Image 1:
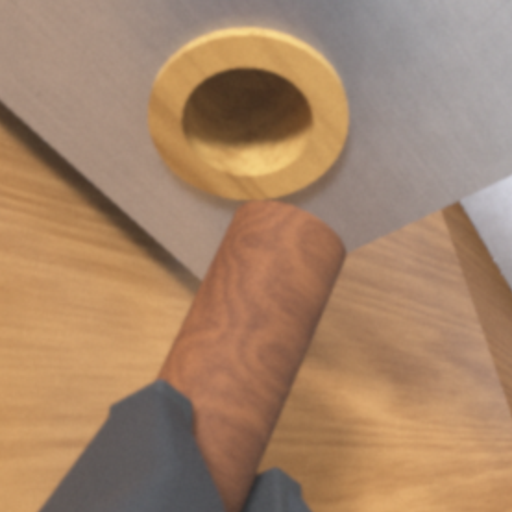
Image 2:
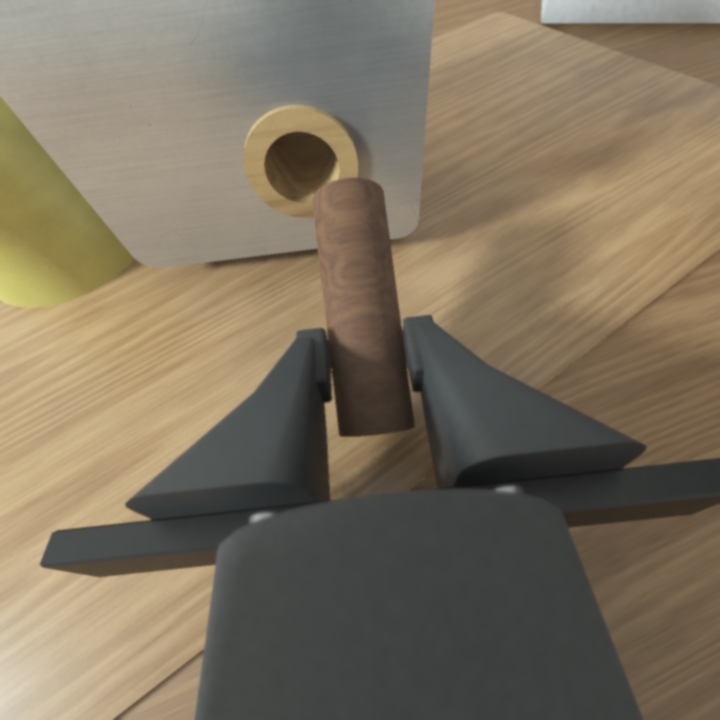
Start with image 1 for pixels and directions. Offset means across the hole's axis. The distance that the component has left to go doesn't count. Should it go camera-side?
Yes.
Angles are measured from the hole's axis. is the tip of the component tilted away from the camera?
no
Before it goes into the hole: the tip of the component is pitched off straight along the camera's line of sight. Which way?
Toward the lens
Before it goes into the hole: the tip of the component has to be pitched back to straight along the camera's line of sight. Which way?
Away from the lens
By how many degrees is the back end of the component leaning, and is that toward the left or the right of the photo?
19°, toward the left.
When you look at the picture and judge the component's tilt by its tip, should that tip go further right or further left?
The tip should go further left.
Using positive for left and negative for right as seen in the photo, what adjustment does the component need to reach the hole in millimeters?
+8.2 mm
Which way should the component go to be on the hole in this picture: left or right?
left
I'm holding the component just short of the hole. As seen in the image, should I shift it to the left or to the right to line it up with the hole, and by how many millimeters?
To the left, 8.2 mm
